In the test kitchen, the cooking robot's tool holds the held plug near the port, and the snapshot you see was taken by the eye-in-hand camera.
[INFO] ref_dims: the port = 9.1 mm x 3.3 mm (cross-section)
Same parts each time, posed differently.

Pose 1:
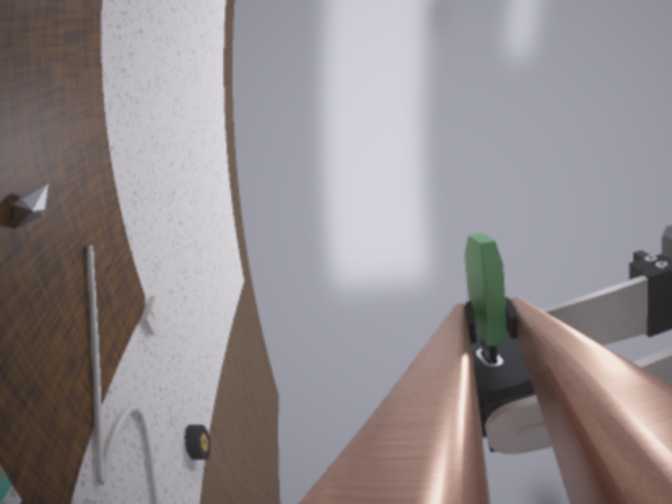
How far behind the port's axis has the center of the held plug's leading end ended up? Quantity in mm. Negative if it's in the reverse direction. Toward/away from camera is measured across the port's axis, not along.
0

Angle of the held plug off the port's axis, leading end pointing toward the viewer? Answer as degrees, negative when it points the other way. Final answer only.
0

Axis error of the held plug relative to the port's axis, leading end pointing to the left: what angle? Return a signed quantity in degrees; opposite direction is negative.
0

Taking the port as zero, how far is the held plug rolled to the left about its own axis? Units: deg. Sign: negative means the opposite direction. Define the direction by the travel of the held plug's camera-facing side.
0

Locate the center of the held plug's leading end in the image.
(489, 354)

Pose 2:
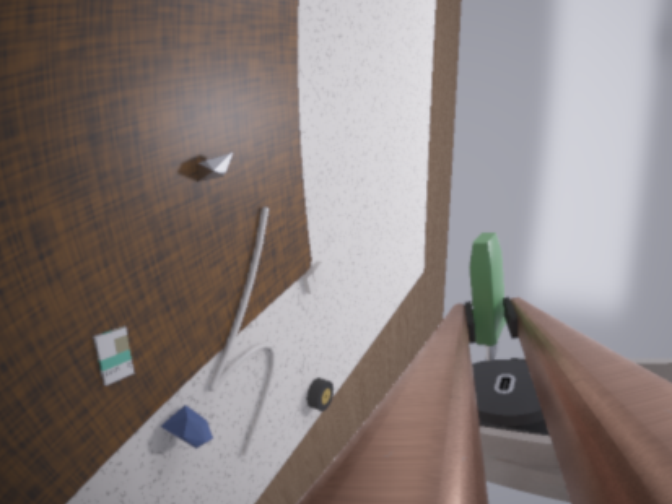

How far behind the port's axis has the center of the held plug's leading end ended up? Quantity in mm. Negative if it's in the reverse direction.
0

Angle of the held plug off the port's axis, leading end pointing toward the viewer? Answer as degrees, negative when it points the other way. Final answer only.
-5

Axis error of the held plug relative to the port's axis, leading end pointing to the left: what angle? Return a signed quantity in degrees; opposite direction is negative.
-6

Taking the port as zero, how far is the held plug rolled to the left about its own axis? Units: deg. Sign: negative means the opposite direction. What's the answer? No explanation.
4

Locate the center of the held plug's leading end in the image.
(492, 353)

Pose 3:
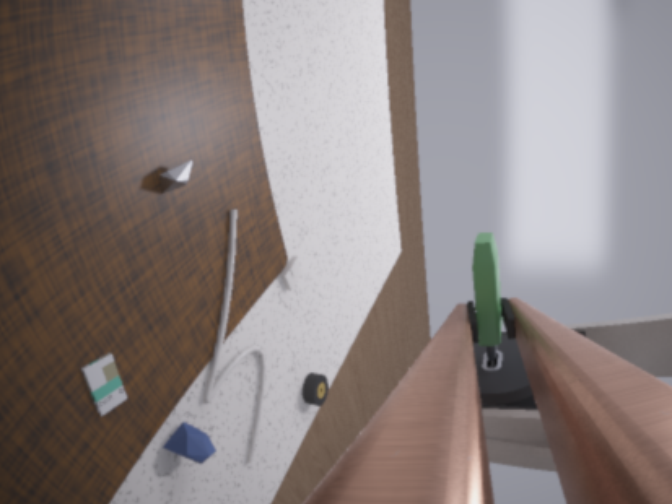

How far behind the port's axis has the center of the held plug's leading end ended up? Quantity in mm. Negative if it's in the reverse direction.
0

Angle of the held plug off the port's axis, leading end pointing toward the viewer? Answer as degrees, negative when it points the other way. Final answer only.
0

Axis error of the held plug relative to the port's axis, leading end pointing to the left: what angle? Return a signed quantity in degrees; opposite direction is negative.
0

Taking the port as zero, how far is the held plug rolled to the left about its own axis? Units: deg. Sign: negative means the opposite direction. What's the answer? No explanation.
0

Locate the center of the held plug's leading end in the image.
(492, 353)

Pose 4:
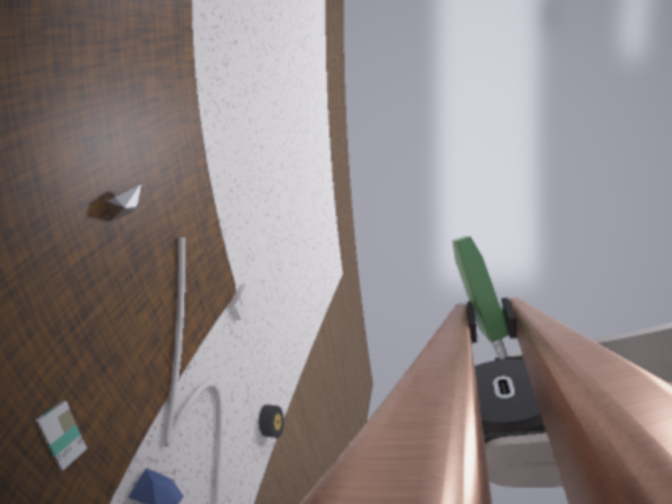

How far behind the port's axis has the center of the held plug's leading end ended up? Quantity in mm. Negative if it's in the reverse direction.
1

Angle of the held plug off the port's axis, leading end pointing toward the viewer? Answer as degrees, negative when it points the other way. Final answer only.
7

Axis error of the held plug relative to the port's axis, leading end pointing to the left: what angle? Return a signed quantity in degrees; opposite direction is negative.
-15

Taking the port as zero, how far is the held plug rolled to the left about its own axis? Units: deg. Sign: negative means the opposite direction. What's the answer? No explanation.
-9

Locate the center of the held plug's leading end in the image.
(501, 354)
